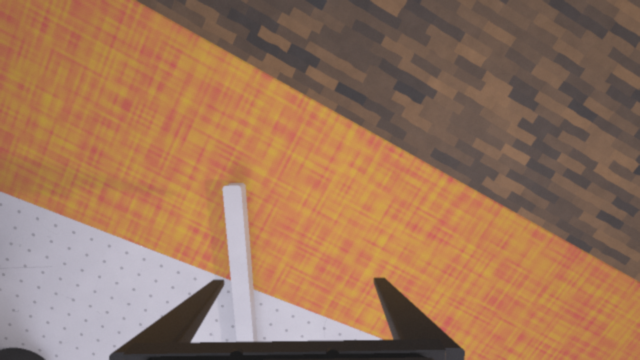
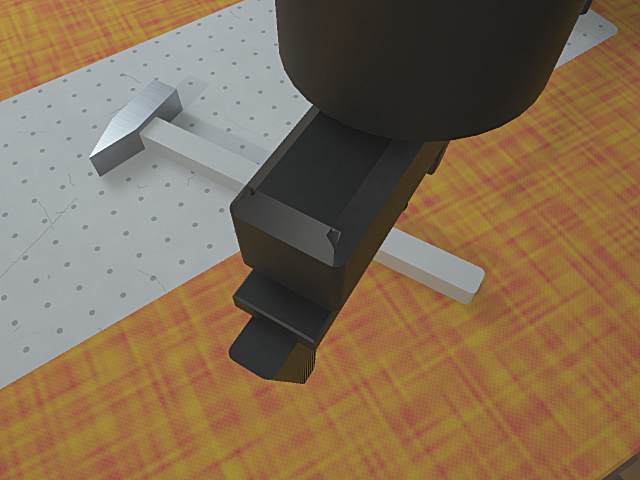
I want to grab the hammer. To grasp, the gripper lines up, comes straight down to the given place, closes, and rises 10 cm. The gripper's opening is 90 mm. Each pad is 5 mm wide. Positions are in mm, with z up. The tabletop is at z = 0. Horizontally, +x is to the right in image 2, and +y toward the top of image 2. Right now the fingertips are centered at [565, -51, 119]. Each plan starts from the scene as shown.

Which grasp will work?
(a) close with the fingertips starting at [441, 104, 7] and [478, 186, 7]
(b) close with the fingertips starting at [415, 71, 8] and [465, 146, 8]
(b)
